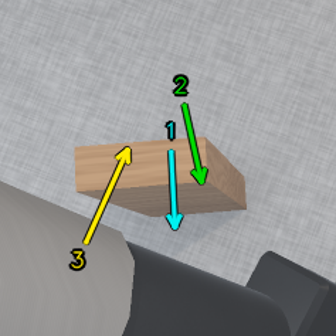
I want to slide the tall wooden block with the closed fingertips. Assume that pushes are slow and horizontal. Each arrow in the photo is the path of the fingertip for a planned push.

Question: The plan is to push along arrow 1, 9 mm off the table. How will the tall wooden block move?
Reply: It slides, and turns counterclockwise by about 50° (seen from above).
